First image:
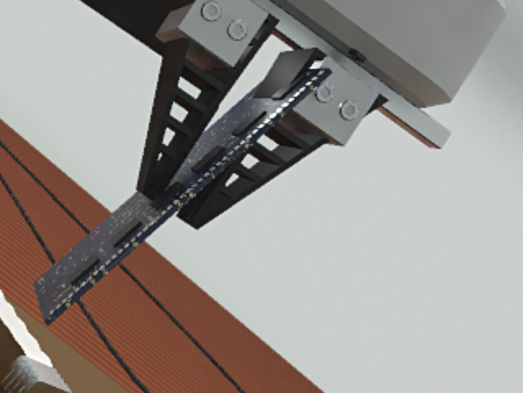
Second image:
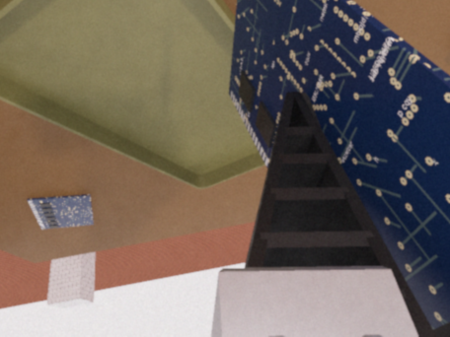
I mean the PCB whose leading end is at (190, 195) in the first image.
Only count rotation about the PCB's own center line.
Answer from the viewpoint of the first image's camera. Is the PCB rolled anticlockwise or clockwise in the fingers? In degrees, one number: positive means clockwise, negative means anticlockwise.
15
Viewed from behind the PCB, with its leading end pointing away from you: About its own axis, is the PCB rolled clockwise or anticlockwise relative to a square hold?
Anticlockwise
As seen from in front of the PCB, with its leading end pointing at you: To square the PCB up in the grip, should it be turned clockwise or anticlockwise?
Anticlockwise
